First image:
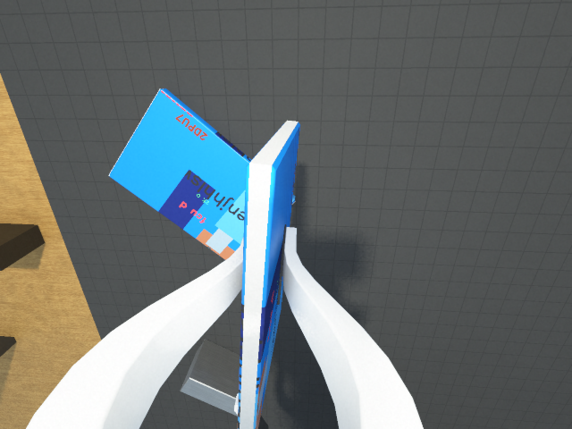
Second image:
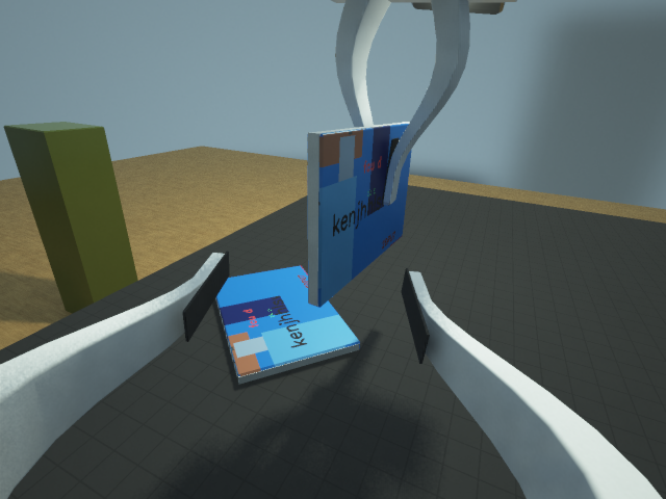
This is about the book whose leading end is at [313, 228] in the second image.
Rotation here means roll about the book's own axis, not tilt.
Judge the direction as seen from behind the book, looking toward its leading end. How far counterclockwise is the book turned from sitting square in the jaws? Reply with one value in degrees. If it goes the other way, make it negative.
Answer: -5
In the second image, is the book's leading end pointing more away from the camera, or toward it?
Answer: Toward
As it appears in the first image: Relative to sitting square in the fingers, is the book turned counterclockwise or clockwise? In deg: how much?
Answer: Clockwise, 5°
